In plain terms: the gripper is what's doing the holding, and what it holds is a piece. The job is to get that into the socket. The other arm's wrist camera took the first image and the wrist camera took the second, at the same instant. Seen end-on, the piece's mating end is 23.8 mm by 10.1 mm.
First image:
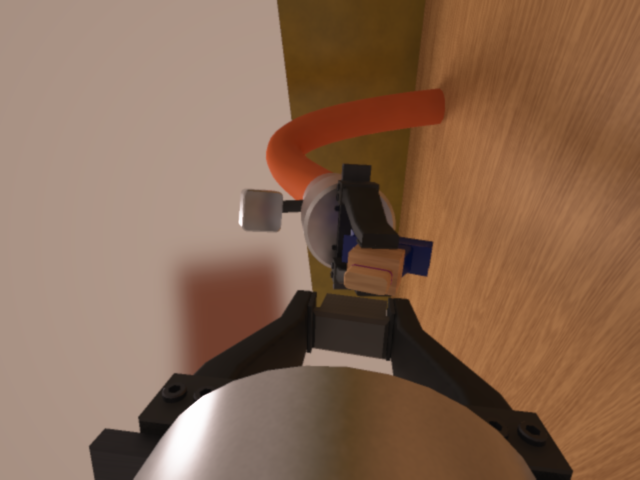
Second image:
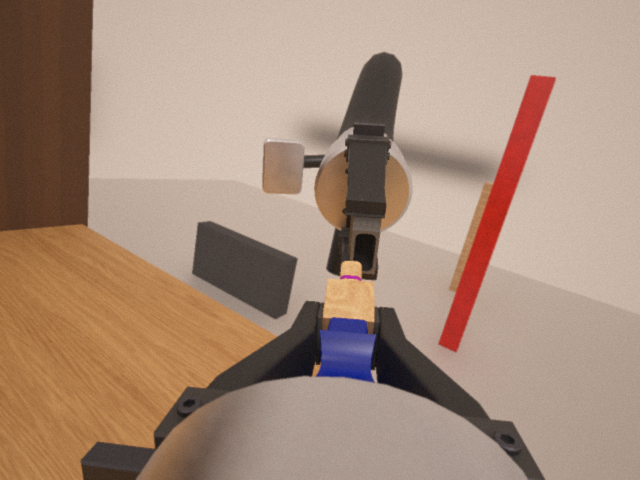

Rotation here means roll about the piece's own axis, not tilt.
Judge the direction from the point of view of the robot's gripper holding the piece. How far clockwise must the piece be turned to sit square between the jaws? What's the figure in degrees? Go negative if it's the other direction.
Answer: 0
